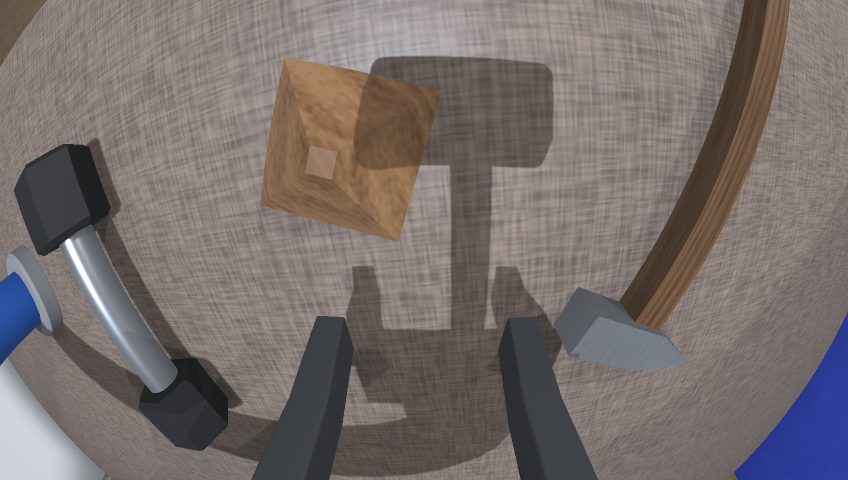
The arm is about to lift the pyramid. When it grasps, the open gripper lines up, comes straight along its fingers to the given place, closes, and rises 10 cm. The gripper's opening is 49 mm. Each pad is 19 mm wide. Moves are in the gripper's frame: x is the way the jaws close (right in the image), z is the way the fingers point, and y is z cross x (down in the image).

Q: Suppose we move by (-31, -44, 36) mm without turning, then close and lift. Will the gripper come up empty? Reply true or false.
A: true
